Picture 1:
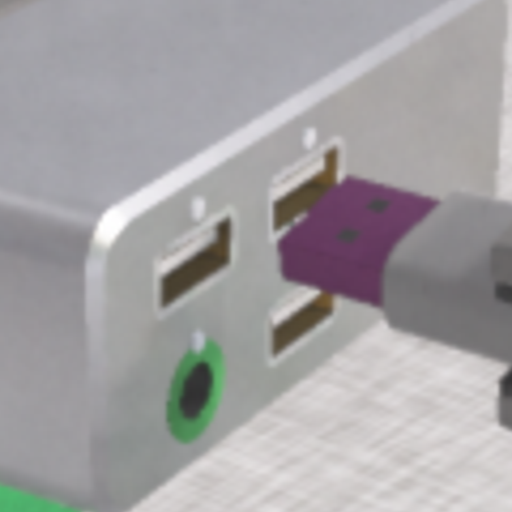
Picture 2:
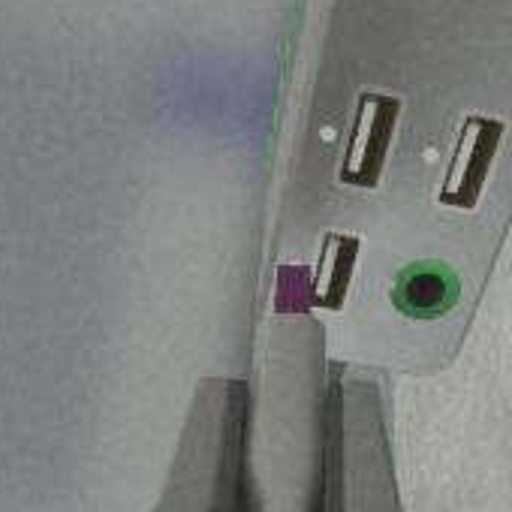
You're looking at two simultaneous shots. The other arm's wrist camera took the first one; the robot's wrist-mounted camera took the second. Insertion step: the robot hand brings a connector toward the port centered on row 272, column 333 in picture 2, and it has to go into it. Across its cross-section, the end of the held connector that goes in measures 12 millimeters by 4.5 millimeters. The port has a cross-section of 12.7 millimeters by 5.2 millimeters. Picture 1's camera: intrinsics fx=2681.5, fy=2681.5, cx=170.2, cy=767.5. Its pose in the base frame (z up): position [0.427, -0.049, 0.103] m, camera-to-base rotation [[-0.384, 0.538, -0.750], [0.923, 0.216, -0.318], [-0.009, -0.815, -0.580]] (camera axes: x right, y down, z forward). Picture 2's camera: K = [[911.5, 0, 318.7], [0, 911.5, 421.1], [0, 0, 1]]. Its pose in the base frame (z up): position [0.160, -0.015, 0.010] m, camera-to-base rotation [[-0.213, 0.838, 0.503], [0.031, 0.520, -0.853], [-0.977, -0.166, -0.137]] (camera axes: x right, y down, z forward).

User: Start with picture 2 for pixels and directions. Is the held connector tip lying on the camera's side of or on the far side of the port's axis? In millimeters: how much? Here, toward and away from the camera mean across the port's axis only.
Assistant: 2.9 mm to the camera's side
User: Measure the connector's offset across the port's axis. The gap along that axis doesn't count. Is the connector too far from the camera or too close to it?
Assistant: Too close to the camera, by 2.9 mm.
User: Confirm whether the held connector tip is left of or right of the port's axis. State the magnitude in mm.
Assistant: 5.3 mm left
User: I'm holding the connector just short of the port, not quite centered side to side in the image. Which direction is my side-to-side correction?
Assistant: Rightward.
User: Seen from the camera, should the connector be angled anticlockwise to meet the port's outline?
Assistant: No
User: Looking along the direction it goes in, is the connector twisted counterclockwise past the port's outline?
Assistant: Yes.
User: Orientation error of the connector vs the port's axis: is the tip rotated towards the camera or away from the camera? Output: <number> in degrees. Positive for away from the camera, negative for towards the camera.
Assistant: -2
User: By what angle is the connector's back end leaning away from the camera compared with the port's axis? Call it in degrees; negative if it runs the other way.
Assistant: 2
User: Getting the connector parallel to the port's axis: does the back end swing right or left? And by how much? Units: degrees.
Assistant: 0°
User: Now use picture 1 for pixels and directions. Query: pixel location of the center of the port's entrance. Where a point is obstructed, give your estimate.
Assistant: x=195, y=261
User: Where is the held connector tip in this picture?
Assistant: x=313, y=226
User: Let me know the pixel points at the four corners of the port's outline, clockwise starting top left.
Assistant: x=158, y=260, x=231, y=213, x=230, y=262, x=159, y=311
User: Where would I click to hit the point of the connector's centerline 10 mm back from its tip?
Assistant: x=404, y=252
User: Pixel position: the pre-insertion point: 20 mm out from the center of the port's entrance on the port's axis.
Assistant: x=377, y=311
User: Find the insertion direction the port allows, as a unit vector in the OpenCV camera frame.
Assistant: [-0.84, -0.31, 0.45]
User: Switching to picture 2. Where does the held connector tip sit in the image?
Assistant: x=294, y=301
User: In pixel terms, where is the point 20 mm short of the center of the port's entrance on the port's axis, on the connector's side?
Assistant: x=334, y=357
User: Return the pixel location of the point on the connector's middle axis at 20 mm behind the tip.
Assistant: x=288, y=404
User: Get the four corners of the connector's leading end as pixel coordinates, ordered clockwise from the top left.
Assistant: x=277, y=263, x=312, y=264, x=311, y=337, x=278, y=336
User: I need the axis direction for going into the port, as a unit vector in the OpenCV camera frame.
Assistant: [0.01, -0.67, 0.75]
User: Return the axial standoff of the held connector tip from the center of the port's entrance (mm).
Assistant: 11.8
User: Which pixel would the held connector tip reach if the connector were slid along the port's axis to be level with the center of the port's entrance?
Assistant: x=297, y=254
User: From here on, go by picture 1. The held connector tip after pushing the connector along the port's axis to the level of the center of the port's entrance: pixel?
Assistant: x=205, y=198
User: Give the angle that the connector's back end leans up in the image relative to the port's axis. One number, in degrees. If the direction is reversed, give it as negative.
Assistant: -1
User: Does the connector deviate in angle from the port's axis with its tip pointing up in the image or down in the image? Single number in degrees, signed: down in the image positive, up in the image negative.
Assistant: -1
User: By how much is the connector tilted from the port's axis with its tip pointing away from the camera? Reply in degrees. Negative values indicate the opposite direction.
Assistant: 2
